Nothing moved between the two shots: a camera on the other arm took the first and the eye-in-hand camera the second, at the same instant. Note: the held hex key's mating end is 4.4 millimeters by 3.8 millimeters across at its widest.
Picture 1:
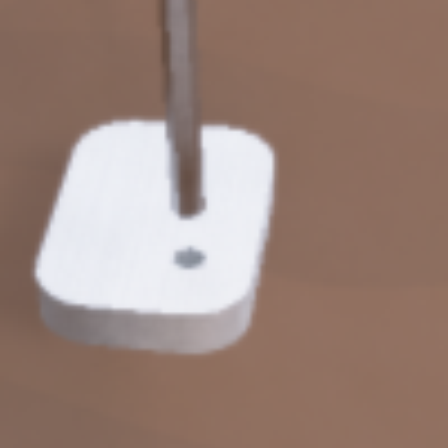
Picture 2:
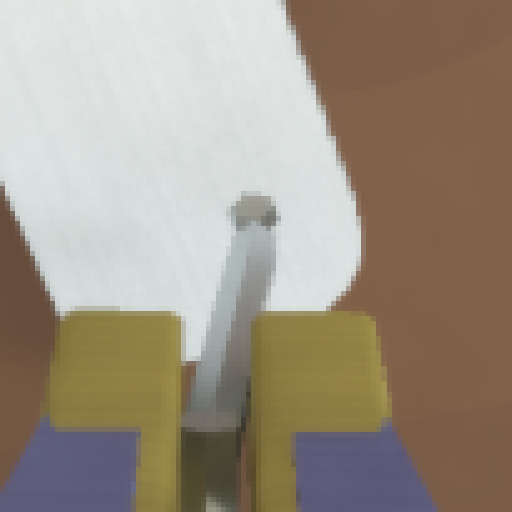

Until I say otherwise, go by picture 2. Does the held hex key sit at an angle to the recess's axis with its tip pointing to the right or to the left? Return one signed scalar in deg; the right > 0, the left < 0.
4
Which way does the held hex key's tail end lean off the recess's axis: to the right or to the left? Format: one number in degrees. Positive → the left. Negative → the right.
4
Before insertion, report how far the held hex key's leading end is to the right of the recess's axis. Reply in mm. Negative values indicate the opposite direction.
0.0
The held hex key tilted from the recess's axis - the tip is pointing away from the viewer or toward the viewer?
Away
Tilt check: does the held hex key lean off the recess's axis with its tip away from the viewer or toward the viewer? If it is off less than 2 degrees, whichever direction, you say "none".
Away
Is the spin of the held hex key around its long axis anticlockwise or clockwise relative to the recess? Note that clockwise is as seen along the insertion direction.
Clockwise
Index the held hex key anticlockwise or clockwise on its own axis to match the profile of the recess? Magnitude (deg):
Anticlockwise, 21 degrees
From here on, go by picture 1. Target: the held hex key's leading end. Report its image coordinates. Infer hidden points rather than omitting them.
[188, 211]
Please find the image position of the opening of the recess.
[189, 258]
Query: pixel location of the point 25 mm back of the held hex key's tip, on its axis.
[179, 34]
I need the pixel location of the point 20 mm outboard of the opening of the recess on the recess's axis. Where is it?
[186, 133]
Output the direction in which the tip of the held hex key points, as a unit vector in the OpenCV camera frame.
[0.06, 0.83, 0.56]
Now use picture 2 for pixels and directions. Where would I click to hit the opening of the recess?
[253, 215]
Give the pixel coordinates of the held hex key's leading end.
[255, 245]
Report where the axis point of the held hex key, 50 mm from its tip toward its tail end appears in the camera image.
[208, 453]
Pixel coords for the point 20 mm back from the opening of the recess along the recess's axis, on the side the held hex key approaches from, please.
[257, 297]
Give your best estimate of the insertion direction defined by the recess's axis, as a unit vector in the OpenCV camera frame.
[0.01, -0.40, 0.92]
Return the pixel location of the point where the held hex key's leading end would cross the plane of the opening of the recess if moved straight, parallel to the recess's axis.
[253, 215]
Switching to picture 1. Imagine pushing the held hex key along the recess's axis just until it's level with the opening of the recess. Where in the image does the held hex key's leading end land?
[189, 258]
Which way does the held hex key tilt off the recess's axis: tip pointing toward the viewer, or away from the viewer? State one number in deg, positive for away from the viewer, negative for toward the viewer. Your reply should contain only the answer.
-6
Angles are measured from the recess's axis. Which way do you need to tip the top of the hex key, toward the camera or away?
toward
